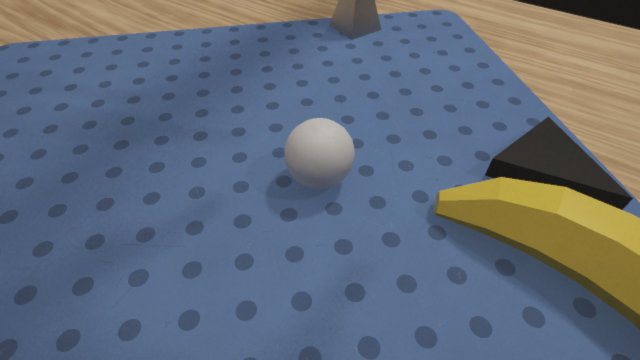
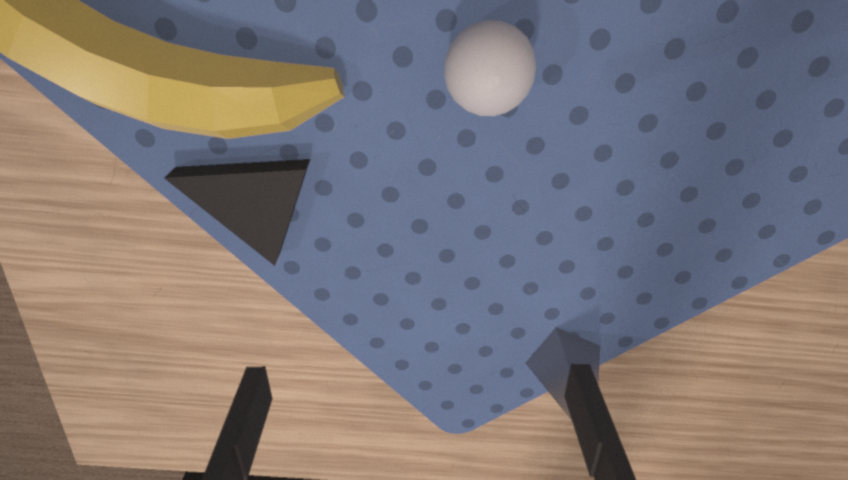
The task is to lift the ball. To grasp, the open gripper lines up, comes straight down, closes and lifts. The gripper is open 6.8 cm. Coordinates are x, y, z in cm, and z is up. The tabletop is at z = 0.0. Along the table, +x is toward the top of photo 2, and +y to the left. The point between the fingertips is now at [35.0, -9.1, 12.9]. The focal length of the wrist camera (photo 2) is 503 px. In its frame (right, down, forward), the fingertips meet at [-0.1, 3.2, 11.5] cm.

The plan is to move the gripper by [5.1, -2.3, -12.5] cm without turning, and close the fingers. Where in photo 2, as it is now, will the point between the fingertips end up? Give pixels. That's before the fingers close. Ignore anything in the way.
[475, 44]

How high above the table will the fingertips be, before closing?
0.4 cm

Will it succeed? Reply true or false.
true

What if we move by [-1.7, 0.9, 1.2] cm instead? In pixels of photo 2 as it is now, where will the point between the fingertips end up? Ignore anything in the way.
[380, 476]

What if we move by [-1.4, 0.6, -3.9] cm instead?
[397, 318]

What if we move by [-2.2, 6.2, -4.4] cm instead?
[228, 327]

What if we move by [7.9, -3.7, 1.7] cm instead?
[731, 12]
